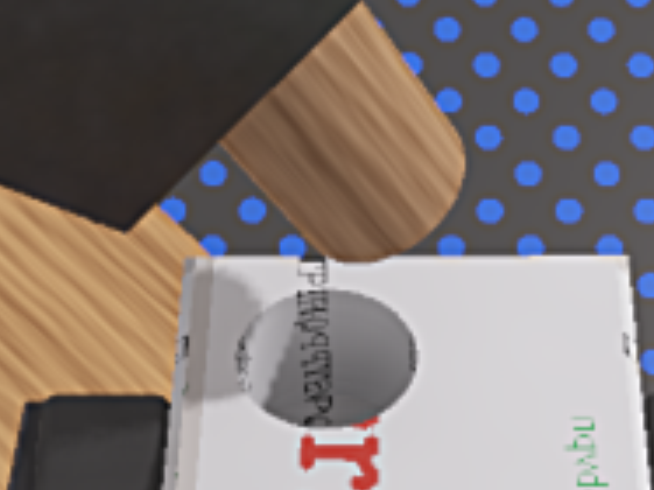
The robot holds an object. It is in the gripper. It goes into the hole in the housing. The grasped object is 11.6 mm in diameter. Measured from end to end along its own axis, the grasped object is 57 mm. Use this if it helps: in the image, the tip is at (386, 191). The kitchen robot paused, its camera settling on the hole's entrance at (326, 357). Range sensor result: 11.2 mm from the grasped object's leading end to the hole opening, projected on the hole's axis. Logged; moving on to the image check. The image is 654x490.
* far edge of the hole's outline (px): (325, 289)
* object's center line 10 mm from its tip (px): (310, 97)
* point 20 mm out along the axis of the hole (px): (313, 135)
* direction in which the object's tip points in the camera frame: [0.45, 0.41, 0.79]
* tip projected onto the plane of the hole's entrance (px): (388, 309)
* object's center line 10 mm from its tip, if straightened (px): (384, 69)
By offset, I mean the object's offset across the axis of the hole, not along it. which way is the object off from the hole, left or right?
right
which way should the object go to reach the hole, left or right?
left
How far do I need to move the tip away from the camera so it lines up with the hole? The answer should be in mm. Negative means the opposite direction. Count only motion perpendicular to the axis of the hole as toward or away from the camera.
-4
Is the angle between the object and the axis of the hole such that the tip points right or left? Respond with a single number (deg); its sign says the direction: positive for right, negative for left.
27
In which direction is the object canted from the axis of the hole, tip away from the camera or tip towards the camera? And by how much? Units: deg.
away, 6 deg
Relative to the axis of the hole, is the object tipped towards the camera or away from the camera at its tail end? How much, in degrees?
towards, 6 deg
